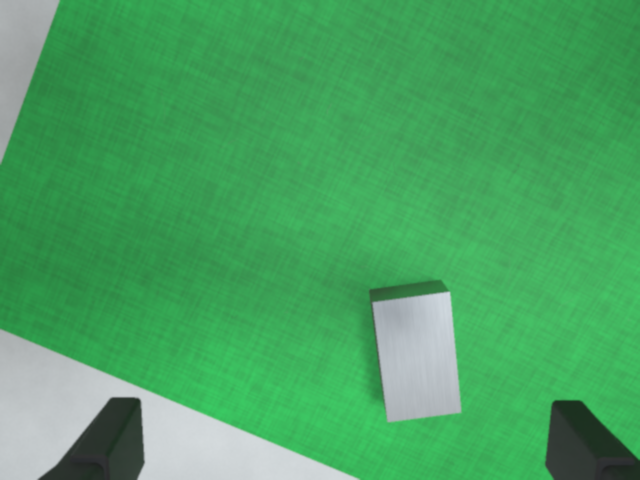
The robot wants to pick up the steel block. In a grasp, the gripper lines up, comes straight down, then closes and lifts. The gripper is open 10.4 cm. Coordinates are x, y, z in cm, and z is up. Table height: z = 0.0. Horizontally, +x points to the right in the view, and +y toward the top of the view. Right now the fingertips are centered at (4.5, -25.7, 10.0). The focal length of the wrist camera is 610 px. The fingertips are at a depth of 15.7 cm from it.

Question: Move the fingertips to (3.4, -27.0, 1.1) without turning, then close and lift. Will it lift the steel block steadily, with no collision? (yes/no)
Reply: no
